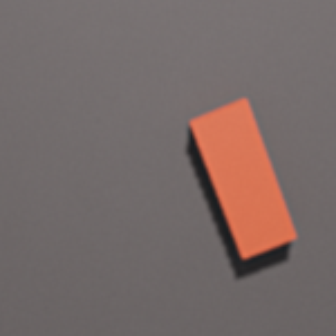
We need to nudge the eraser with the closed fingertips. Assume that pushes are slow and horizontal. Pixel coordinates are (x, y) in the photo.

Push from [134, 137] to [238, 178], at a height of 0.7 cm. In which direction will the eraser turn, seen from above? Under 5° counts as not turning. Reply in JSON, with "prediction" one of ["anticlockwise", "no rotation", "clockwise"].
{"prediction": "clockwise"}
